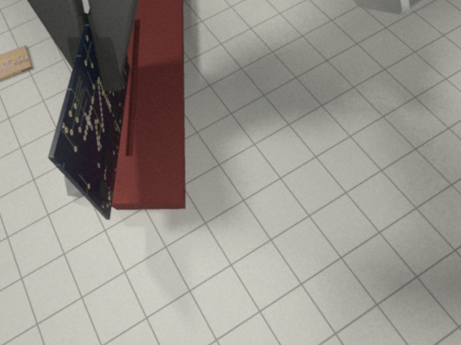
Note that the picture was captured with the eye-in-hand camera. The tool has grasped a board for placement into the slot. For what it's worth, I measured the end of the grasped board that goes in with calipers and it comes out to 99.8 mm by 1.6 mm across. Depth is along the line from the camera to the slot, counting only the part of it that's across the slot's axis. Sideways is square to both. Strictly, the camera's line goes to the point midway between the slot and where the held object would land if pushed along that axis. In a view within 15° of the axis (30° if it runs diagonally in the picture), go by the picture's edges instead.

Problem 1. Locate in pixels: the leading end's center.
(120, 130)
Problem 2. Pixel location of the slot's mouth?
(133, 80)
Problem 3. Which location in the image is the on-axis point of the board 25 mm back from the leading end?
(107, 95)
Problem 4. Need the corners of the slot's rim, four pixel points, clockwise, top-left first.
(134, 19), (140, 19), (132, 154), (125, 154)
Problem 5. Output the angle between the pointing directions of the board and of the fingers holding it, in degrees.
24
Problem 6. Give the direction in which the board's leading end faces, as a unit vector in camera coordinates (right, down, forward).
[0.00, 0.43, 0.90]
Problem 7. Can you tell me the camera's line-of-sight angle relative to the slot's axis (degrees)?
42
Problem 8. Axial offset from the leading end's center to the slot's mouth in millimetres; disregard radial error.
8.7 mm
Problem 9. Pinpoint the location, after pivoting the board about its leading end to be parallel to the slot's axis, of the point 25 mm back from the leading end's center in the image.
(103, 102)
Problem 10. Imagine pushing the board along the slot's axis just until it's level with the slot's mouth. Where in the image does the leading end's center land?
(124, 138)
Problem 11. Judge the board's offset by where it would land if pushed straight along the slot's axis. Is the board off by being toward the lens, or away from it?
Toward the lens, 35.5 mm.
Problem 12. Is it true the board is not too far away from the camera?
Yes
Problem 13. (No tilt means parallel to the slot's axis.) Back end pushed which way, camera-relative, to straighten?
Toward the camera.
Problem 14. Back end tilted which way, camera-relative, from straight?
Away from the camera.
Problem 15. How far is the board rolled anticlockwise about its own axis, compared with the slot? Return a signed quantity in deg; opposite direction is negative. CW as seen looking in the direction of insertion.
0
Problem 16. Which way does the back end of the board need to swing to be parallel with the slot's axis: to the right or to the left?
Left
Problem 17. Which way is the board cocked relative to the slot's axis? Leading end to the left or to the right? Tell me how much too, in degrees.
7° left
